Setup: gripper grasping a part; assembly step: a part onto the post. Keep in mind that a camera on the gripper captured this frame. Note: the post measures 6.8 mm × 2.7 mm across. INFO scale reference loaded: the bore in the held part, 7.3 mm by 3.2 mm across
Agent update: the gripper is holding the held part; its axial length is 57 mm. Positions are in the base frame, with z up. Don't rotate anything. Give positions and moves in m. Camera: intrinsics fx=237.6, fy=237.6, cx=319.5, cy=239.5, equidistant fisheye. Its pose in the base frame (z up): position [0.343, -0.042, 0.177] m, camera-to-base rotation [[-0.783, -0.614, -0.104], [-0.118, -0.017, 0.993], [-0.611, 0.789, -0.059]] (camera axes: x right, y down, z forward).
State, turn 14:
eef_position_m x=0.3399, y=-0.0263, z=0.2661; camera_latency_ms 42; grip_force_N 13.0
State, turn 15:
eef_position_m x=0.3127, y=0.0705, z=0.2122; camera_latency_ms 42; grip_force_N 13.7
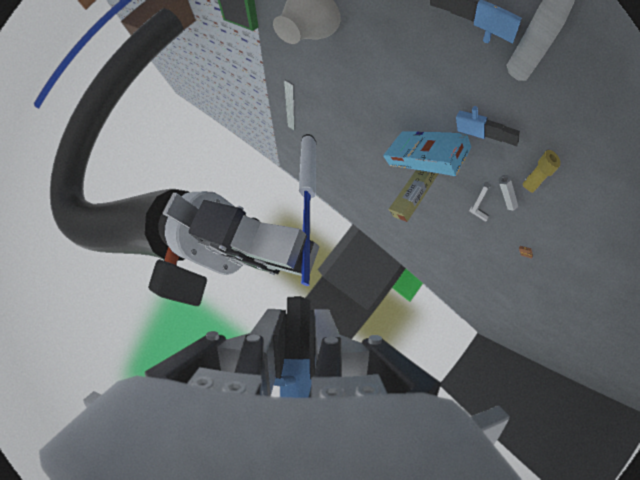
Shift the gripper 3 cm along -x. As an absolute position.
x=0.2827, y=0.0705, z=0.2122
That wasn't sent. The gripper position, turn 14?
x=0.3399, y=-0.0263, z=0.2661
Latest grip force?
13.7 N
